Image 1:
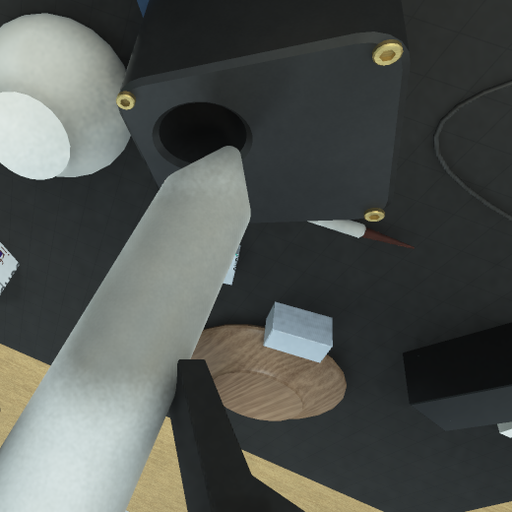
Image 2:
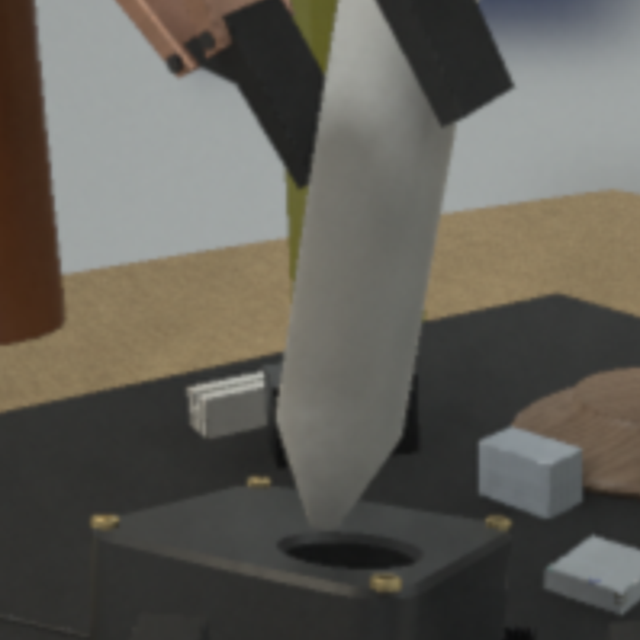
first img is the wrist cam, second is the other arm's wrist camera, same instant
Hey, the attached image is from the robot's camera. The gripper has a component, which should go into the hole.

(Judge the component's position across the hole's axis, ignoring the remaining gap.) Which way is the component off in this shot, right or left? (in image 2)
It's off to the left.

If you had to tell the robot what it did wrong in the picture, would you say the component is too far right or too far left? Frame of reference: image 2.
I'd say it's too far left.

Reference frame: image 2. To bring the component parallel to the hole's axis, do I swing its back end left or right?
Left

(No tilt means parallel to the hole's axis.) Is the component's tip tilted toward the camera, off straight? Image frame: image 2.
No.

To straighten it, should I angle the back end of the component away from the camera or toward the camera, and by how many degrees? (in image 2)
Away from the camera, 15 degrees

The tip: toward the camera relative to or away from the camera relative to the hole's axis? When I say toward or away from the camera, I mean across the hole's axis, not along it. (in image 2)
Away

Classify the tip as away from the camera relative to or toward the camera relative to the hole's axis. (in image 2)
Away
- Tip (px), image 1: (230, 154)
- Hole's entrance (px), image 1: (200, 140)
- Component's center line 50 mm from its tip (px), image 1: (172, 266)
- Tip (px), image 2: (323, 523)
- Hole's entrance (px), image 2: (350, 549)
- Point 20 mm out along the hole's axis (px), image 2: (356, 462)
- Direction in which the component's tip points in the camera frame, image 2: [-0.17, 0.94, 0.29]
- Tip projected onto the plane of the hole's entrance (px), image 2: (322, 539)
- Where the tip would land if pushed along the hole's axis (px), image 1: (231, 146)
